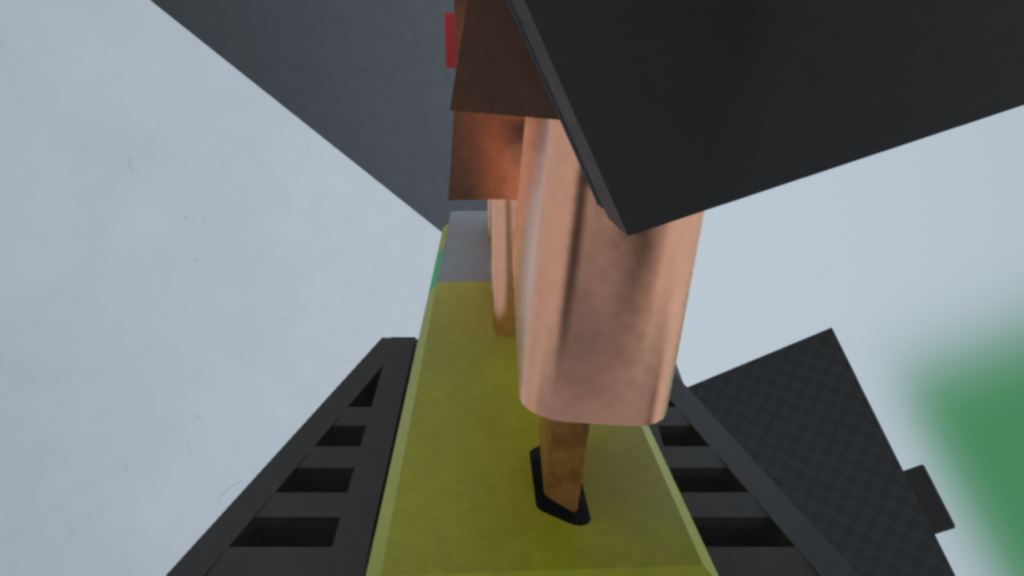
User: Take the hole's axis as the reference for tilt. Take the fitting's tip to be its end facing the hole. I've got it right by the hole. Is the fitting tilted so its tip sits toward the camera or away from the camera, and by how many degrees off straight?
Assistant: Tip away from the camera, 6.1°

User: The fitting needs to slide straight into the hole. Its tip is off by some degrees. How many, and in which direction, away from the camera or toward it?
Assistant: 6.1 degrees, away from the camera.

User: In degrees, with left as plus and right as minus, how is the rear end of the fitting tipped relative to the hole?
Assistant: -6.0°

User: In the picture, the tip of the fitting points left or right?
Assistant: left
